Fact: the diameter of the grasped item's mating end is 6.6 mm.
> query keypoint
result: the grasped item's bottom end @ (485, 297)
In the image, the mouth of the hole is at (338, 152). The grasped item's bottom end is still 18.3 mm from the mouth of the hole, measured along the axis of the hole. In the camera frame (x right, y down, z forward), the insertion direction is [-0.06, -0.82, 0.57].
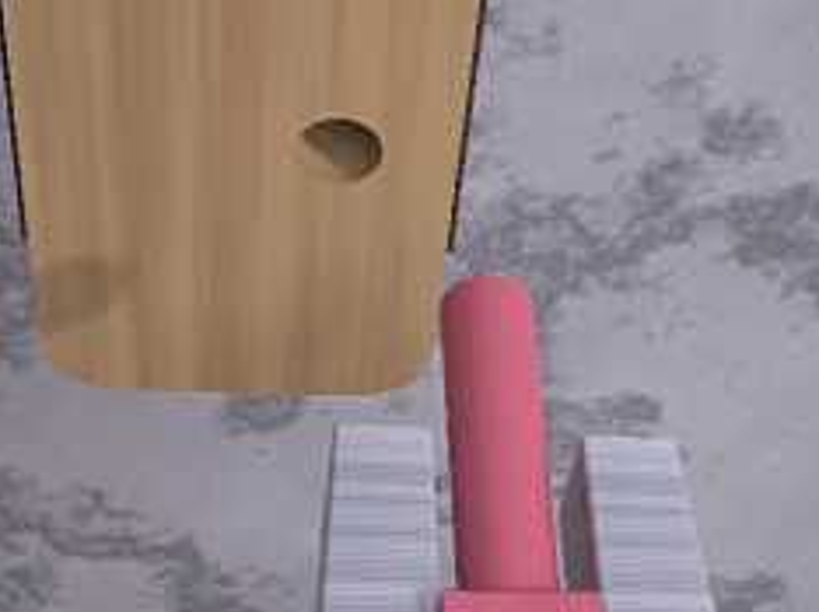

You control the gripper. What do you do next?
Move the grasped item 10.3 mm left and 2.7 mm to the far side. Then slide it straight in.
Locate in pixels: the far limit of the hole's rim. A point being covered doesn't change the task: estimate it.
(341, 184)
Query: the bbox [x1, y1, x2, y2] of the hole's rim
[294, 118, 382, 184]
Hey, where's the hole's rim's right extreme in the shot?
(382, 150)
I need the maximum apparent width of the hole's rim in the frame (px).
89
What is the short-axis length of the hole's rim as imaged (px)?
65
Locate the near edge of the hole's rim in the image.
(335, 118)
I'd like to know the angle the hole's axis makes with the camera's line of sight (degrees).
43
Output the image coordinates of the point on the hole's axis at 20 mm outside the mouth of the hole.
(343, 346)
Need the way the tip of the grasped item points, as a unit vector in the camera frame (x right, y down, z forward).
[-0.06, -0.82, 0.57]
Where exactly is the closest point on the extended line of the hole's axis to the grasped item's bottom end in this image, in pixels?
(342, 329)
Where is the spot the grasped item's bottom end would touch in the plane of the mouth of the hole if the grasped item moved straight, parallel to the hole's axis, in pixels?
(471, 120)
